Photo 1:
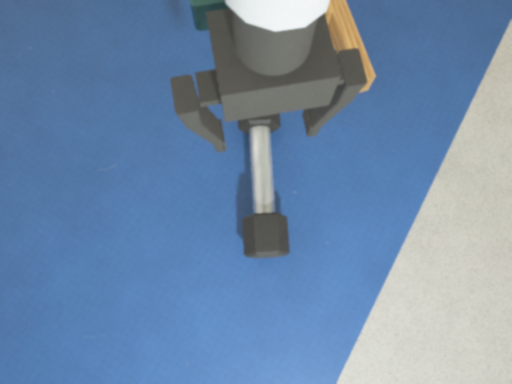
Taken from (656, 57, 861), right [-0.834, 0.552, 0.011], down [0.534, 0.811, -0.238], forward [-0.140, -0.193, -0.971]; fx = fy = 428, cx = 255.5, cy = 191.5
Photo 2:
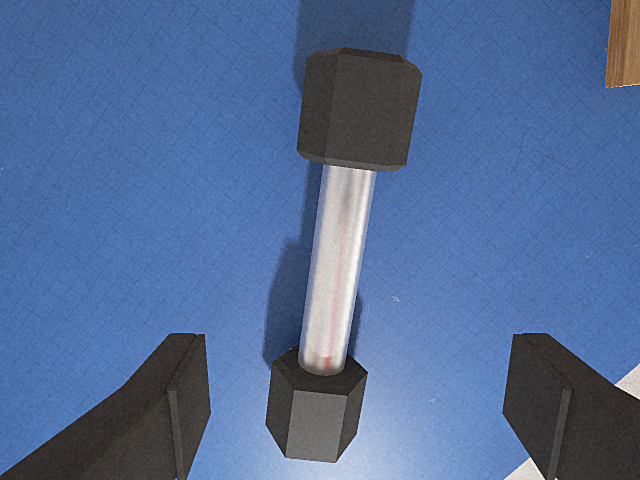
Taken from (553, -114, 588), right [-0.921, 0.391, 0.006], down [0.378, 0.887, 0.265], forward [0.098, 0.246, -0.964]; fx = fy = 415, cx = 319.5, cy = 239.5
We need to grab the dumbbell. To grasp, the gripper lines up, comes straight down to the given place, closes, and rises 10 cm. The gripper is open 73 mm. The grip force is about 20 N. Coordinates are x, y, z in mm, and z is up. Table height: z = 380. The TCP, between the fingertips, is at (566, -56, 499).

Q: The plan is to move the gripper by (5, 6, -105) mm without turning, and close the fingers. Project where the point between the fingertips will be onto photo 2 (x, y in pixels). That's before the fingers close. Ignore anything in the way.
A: (332, 265)

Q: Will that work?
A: Yes
